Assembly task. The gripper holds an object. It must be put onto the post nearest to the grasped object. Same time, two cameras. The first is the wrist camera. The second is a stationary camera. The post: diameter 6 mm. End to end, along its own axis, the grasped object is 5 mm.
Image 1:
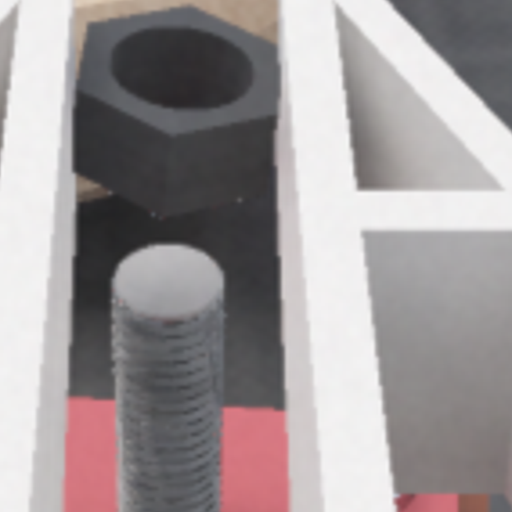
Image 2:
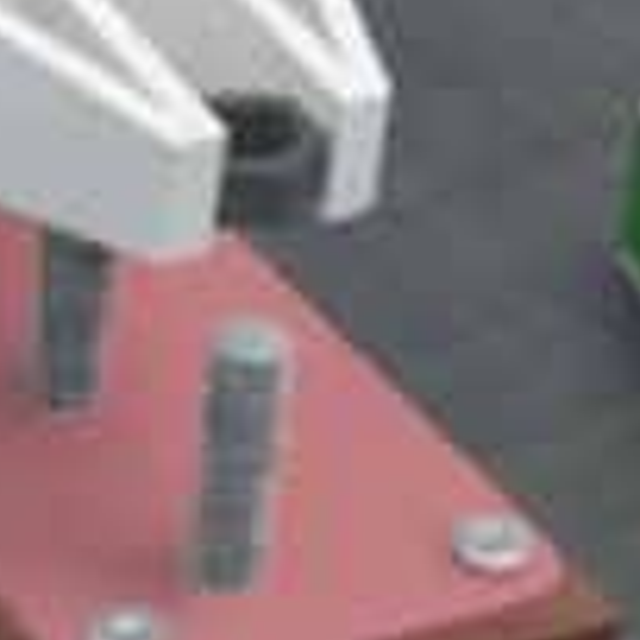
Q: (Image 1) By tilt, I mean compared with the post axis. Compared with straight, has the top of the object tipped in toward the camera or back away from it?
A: It has tipped 3 degrees back away from the camera.
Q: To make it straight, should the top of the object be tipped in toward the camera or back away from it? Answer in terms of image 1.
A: It should be tipped 3 degrees in toward the camera.
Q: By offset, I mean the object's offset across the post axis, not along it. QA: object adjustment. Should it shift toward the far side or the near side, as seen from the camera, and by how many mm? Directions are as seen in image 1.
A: Far side, 2 mm
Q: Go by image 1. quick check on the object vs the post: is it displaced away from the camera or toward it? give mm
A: toward the camera, 2 mm
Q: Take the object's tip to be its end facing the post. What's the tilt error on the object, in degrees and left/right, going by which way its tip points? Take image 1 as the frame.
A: 6° left
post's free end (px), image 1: (168, 279)
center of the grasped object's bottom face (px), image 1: (170, 153)
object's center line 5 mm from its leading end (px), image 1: (181, 69)
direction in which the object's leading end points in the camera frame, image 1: [-0.10, 0.79, 0.60]
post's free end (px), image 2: (252, 337)
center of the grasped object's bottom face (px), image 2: (246, 192)
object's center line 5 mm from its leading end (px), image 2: (250, 133)
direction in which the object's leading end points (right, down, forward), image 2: [-0.03, 0.83, 0.56]
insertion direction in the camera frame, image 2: [-0.09, 0.88, 0.47]
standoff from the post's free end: 11 mm
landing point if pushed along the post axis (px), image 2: (231, 321)
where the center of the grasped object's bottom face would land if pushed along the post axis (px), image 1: (171, 310)
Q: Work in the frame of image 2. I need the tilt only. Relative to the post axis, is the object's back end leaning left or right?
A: left
